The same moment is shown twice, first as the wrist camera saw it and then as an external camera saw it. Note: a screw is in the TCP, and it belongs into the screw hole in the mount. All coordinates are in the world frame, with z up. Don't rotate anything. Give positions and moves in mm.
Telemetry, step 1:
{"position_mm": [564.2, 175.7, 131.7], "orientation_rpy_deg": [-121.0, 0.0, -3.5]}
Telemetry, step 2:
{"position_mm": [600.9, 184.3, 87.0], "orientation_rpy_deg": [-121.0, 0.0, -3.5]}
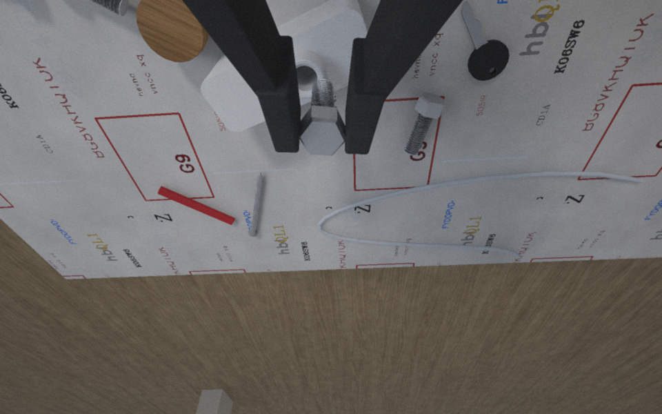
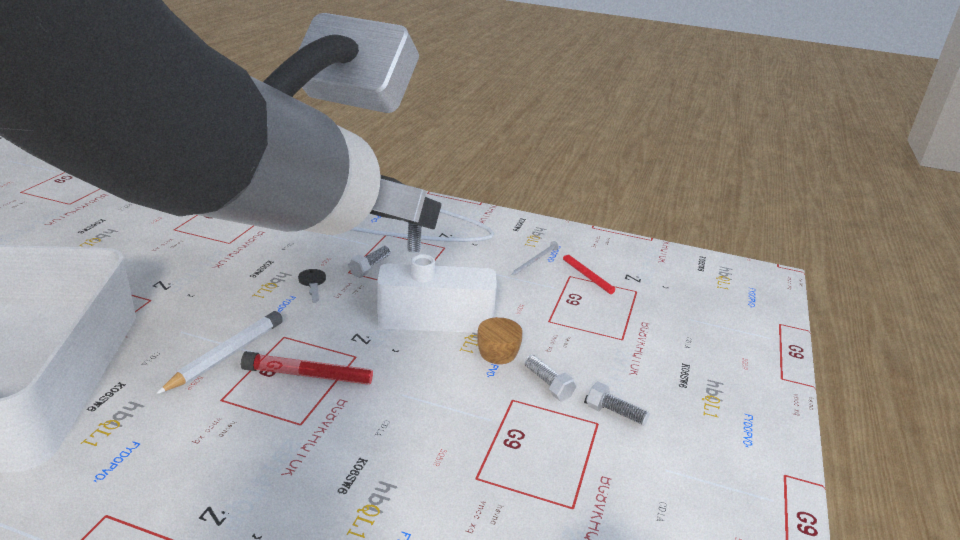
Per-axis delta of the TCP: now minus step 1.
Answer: [36.7, 8.6, -44.7]
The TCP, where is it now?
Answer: [600.9, 184.3, 87.0]
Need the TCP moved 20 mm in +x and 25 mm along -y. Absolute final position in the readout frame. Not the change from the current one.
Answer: [620.9, 159.3, 87.0]
